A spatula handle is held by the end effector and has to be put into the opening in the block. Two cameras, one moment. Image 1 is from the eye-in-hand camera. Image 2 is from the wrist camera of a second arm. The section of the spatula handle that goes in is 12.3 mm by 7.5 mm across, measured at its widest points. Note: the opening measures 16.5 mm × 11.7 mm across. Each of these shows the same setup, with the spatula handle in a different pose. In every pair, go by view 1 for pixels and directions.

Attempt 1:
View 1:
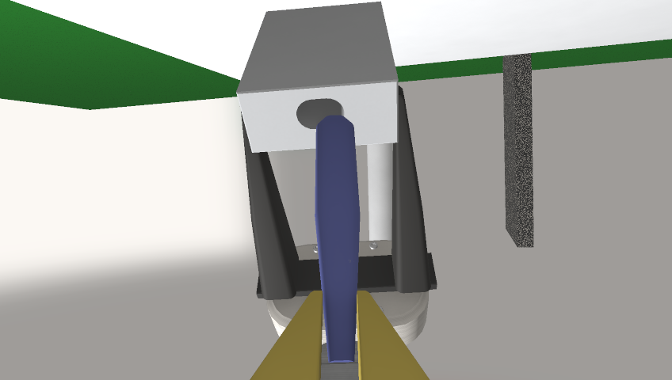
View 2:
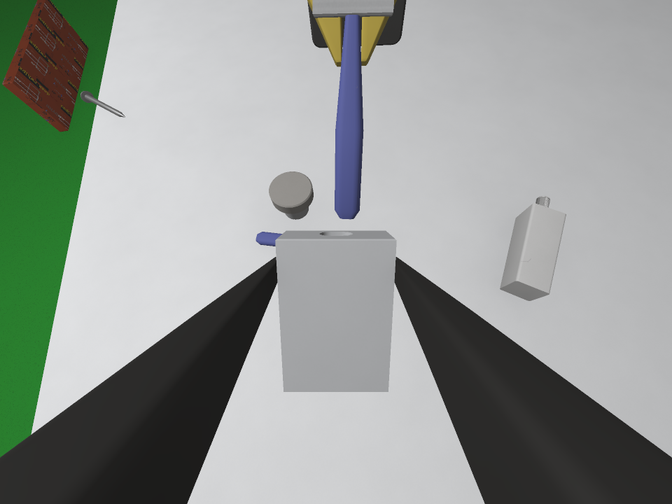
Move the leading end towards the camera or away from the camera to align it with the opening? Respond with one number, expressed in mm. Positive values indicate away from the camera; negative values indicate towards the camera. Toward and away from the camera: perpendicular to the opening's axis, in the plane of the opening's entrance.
2.4
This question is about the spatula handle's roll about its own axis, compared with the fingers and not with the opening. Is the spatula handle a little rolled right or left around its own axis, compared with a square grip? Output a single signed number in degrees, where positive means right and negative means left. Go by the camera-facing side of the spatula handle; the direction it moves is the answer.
0
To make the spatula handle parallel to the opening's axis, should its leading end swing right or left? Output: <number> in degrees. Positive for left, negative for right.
-2
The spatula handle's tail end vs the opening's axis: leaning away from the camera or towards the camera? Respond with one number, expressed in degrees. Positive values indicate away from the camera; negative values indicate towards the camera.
9
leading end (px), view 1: (334, 120)
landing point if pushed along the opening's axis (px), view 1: (335, 108)

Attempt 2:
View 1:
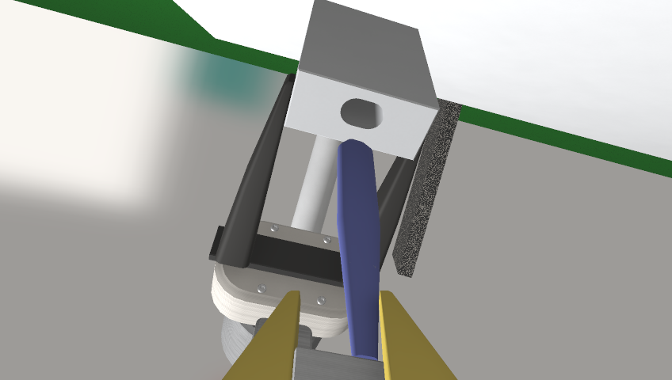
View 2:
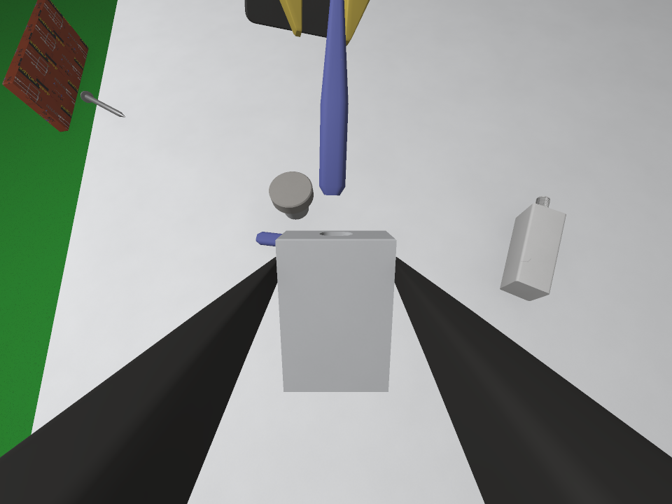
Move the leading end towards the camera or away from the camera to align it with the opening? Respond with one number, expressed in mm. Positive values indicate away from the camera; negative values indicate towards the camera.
-1.2
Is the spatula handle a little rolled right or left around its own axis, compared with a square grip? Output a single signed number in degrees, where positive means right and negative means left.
19
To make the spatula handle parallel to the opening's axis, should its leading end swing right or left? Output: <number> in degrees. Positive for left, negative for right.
-2
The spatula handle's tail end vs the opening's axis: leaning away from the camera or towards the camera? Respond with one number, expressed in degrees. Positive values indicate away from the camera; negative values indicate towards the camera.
0
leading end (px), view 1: (355, 145)
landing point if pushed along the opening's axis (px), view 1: (355, 117)

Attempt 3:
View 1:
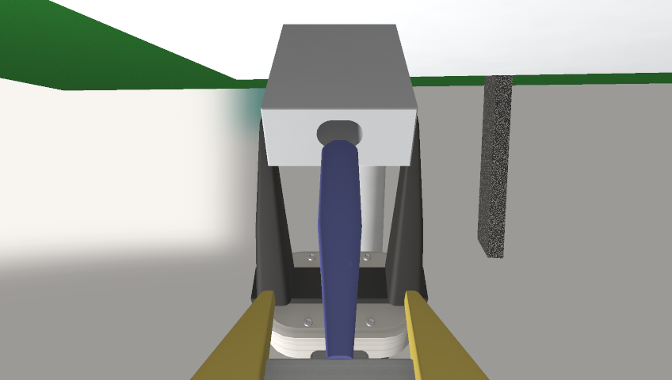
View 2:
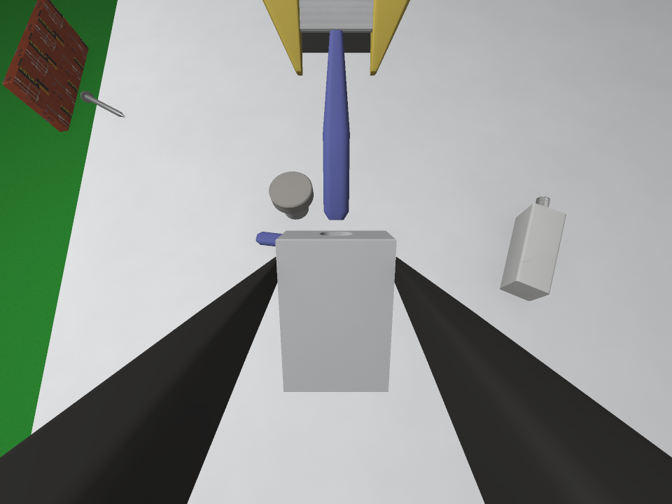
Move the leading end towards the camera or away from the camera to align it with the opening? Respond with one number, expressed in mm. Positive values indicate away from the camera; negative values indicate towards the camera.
0.0
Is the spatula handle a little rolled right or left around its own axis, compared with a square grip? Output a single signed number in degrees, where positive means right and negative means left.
0
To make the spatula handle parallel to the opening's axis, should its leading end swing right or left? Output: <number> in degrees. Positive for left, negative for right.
0
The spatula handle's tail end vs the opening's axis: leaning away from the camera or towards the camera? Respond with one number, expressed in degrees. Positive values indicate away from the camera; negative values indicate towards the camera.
0
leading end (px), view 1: (339, 145)
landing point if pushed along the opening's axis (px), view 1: (339, 134)

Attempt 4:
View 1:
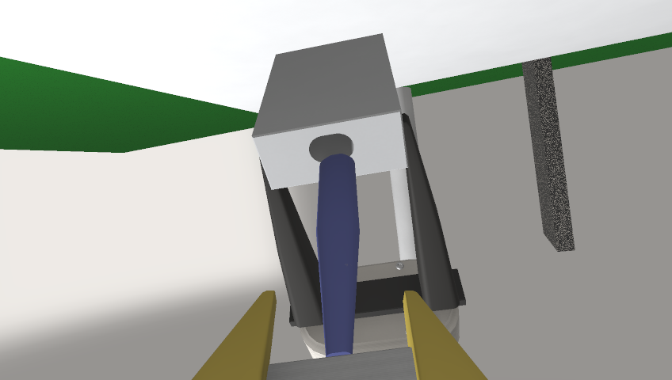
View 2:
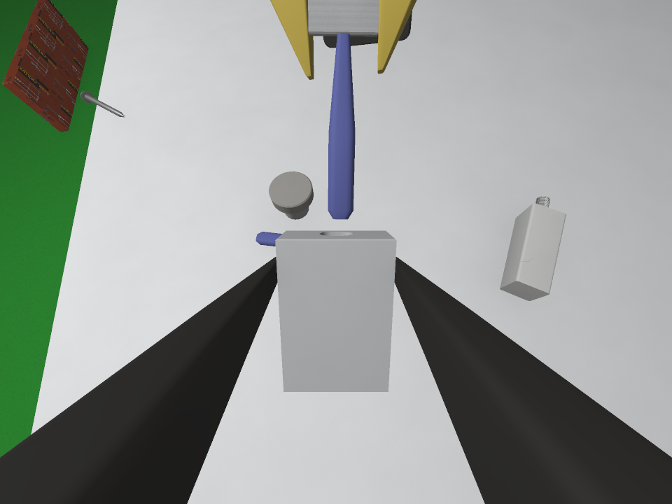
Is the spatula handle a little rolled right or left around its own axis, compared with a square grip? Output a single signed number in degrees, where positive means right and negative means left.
-11
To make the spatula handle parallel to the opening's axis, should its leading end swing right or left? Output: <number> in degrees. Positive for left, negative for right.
0
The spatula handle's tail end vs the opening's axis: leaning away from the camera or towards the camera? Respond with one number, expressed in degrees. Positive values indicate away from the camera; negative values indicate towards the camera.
-3
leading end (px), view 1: (337, 159)
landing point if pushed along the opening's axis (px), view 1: (337, 148)
